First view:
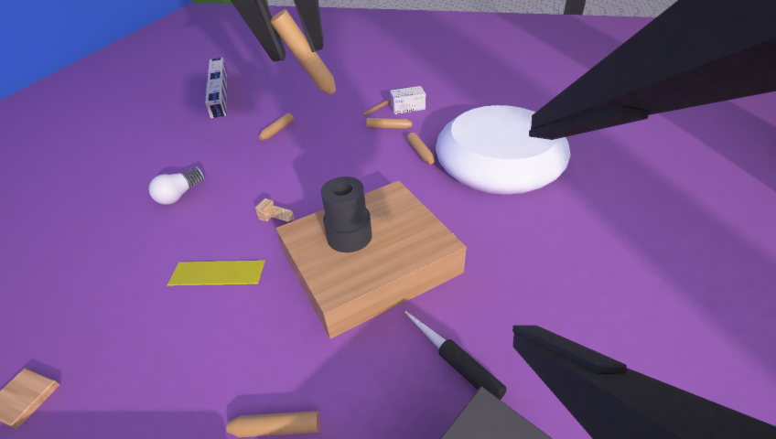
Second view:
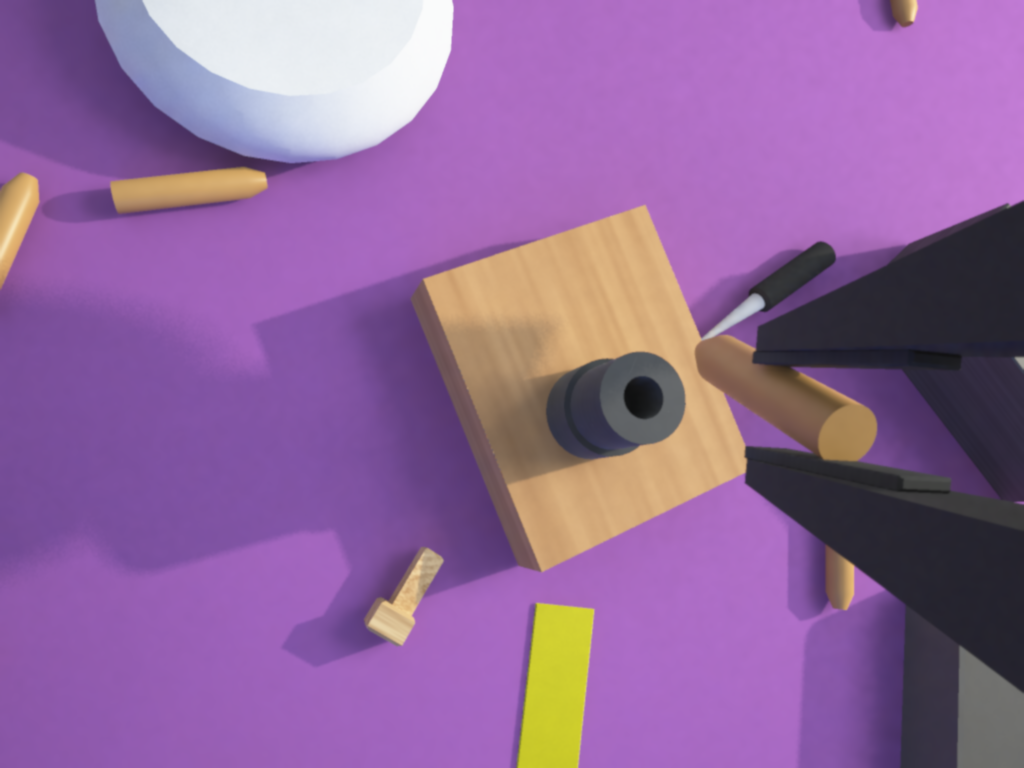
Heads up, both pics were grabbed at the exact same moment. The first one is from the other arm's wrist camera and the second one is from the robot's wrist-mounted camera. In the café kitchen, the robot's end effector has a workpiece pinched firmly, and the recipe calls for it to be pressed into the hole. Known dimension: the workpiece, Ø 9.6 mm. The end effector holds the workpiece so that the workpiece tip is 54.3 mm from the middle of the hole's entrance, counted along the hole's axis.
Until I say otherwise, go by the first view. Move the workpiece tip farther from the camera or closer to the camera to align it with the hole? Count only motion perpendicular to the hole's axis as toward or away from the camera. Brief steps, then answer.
The first view: tip at [332, 91], hole at [342, 189]
The second view: tip at [705, 350], hole at [643, 397]
Let g be the gap along the axis, d the offset away from the first view's camera, and s the offset to the right in the first view
s ≈ 2.5 mm
In the first view it looks 51.1 mm out along the axis: 0.8 g + 0.6 d = 51.1
In the second view it looks 14.1 mm out along the axis: 0.45 g - 0.87 d + 0.21 s = 14.1
Solving: g = 54.5 mm, d = 12.6 mm
Answer: Closer
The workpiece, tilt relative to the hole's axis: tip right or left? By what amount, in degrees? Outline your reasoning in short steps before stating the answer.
Tip at [332, 91]
30 mm back along its center line: [296, 41]
If it were straight, that would be at [323, 32]
The difference has a component of 28.4 px left
At about 2.1 px/mm, that's 28.4 / 2.1 = 13.5 mm
Its tail end leans asin(13.5 / 30) = 27° that way, so its tip points right
Answer: 27 degrees right
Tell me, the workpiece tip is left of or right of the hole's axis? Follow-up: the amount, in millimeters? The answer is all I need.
2.5 mm right
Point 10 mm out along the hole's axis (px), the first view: [340, 175]
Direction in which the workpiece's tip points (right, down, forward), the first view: [0.50, 0.62, 0.61]
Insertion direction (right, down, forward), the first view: [0.05, 0.74, 0.67]
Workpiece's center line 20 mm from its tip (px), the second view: [759, 383]
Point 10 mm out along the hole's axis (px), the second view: [661, 392]
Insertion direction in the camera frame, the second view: [-0.28, 0.14, 0.95]
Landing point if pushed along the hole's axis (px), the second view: [598, 388]
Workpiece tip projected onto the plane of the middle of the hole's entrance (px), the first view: [344, 176]
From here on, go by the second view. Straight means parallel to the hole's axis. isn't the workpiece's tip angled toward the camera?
no
